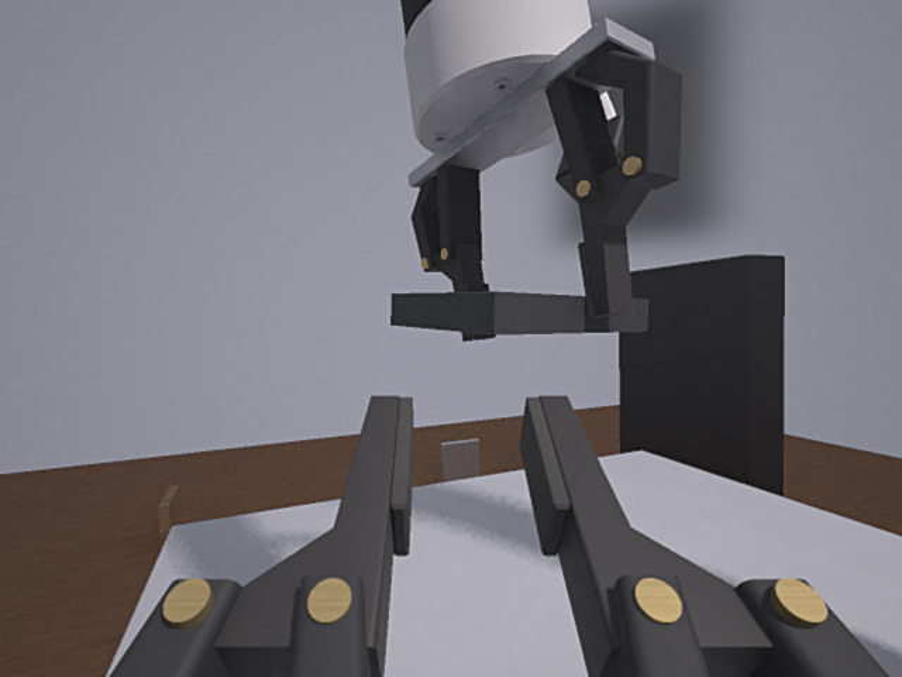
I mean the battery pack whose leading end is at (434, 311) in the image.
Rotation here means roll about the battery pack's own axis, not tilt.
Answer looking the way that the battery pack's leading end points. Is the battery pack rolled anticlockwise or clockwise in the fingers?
anticlockwise
